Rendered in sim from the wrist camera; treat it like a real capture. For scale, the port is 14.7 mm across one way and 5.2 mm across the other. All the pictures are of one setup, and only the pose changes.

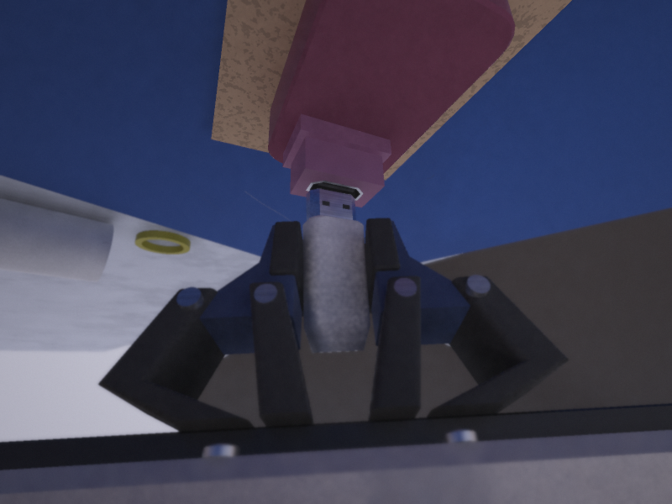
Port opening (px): [336, 190]

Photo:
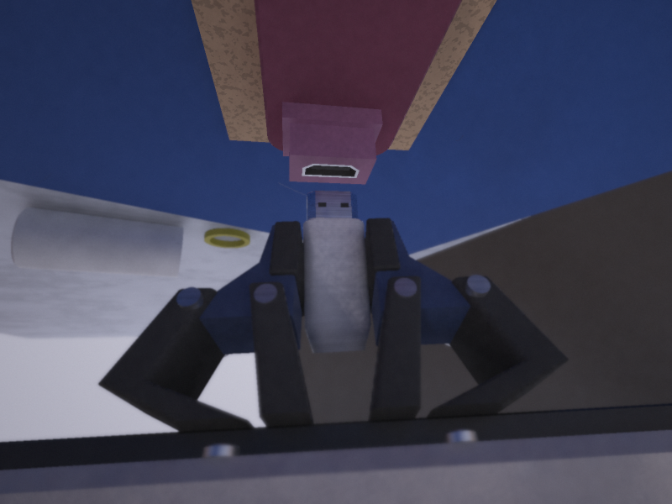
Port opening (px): [330, 170]

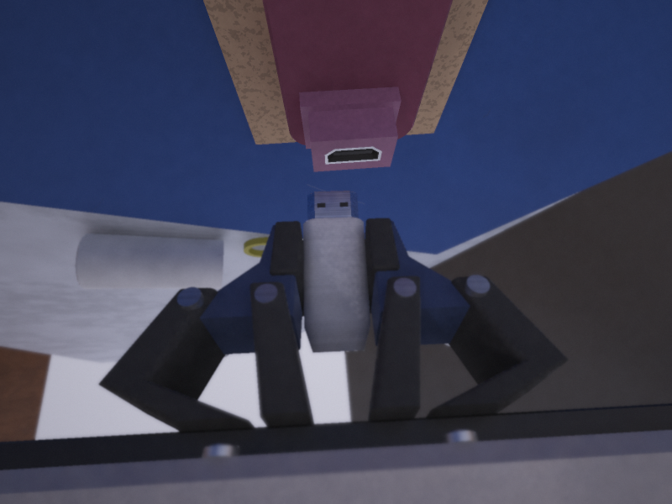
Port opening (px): [353, 155]

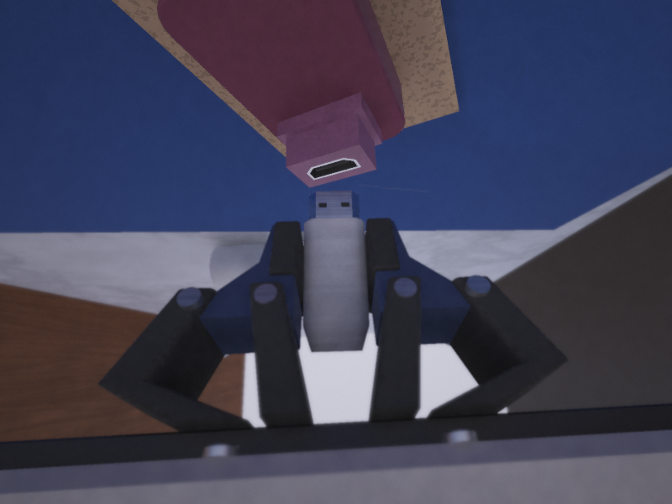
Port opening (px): [331, 168]

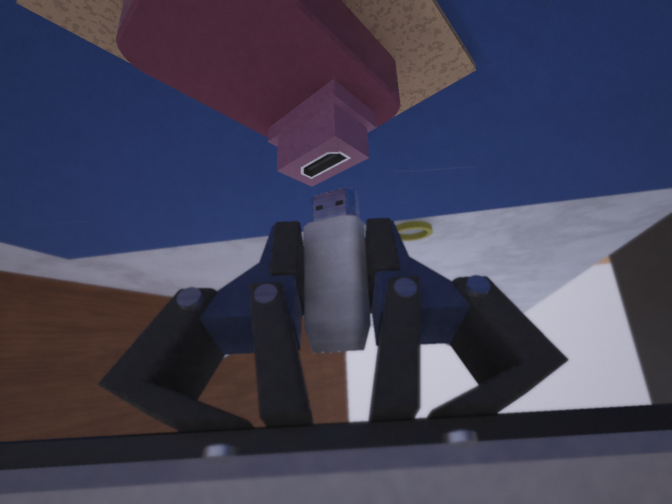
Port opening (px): [322, 164]

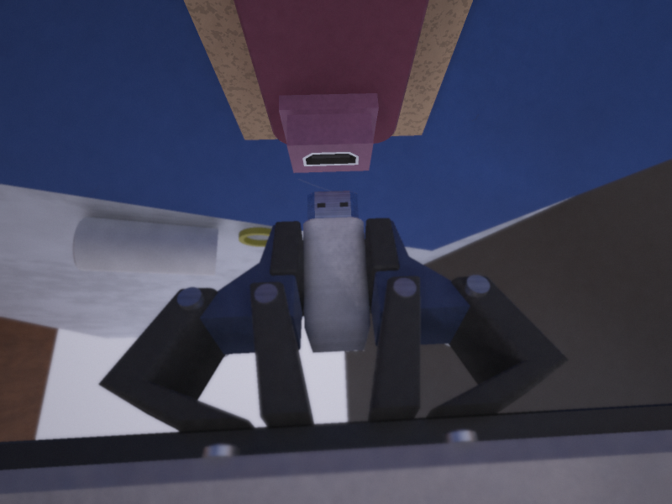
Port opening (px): [330, 159]

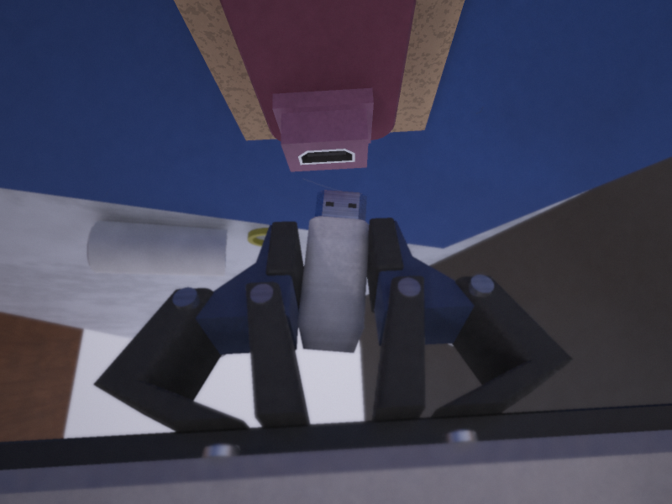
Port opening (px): [326, 156]

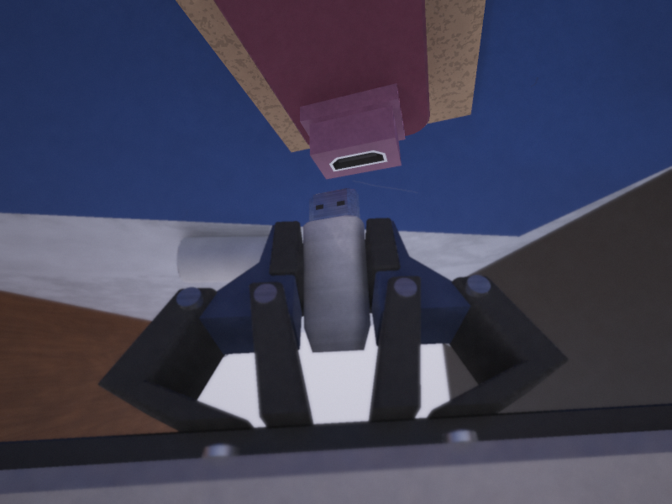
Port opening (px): [357, 160]
